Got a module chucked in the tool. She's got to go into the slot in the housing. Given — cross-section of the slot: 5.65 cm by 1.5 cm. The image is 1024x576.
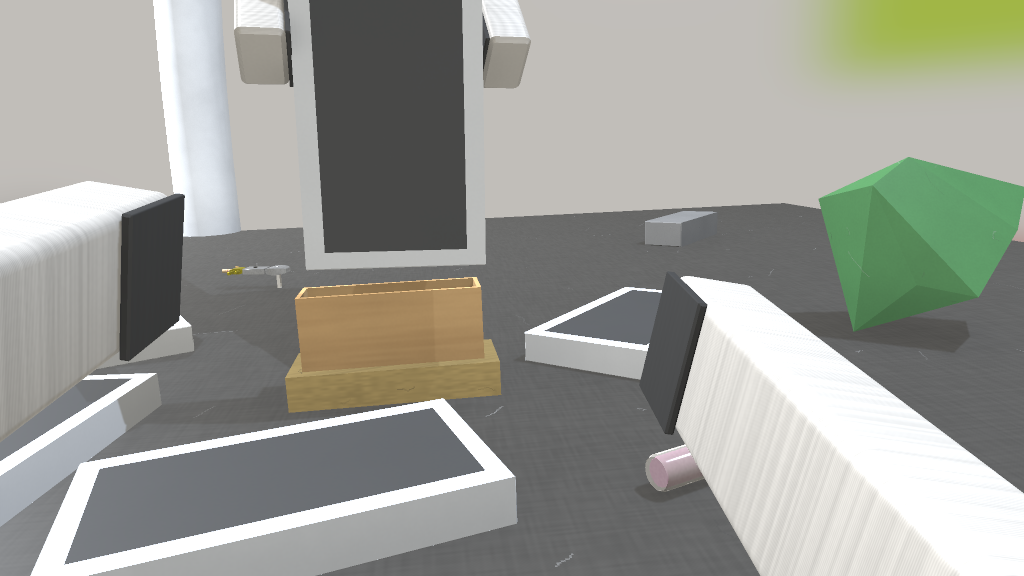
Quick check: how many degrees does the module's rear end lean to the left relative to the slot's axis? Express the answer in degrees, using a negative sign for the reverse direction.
-2
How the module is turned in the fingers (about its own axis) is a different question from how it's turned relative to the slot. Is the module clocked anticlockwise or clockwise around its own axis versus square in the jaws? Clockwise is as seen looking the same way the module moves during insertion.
Clockwise
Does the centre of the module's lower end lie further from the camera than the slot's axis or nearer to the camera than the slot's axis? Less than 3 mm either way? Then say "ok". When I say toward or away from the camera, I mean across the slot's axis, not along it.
Nearer
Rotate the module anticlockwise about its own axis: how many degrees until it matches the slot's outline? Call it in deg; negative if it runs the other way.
-1
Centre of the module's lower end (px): [397, 264]
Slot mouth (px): [390, 287]
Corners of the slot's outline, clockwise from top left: [306, 288], [472, 277], [476, 286], [299, 297]
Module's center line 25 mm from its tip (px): [394, 181]
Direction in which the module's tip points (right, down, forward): [0.01, 0.98, 0.20]
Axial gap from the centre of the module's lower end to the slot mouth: 10.8 mm
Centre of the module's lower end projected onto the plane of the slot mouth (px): [400, 299]
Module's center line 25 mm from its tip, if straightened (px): [391, 181]
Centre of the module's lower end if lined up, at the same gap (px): [387, 255]
